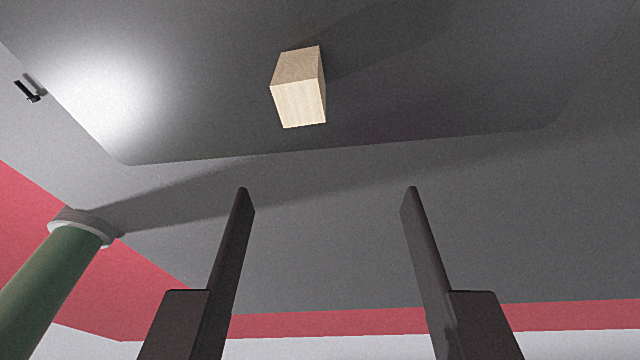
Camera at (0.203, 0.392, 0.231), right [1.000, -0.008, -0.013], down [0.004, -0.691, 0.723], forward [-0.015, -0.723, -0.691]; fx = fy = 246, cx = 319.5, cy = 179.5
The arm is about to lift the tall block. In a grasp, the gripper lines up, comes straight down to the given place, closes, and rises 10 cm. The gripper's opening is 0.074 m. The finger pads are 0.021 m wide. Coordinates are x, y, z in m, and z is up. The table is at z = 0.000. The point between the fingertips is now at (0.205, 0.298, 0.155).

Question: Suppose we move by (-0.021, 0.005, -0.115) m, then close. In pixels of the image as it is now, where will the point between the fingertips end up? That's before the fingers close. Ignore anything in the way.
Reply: (300, 84)

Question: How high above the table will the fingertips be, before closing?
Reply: 0.039 m

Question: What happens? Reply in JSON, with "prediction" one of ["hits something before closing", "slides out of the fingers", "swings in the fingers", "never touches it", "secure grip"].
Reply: {"prediction": "secure grip"}
